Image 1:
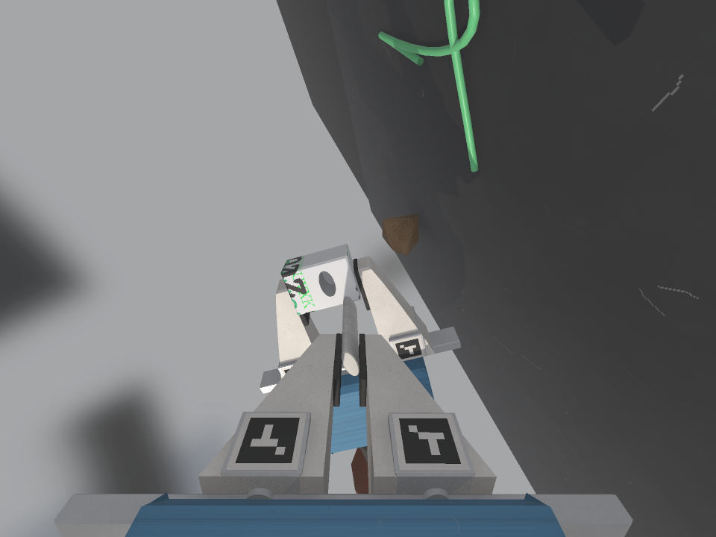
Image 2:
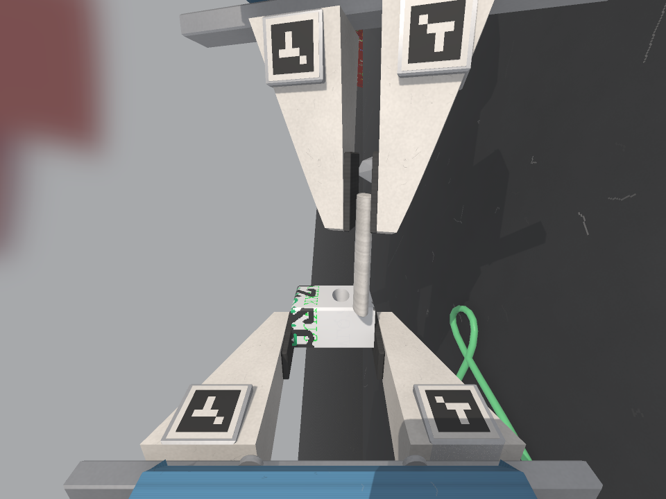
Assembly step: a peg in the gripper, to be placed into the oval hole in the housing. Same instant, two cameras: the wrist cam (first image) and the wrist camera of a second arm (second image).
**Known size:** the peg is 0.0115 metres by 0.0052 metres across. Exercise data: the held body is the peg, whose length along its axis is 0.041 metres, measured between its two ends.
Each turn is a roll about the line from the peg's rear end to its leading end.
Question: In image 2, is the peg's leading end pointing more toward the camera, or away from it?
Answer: Away
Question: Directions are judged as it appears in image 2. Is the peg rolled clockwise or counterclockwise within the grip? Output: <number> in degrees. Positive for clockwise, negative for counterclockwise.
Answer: -22
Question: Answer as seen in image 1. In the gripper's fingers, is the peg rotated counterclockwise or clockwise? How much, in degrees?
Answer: Counterclockwise, 22 degrees
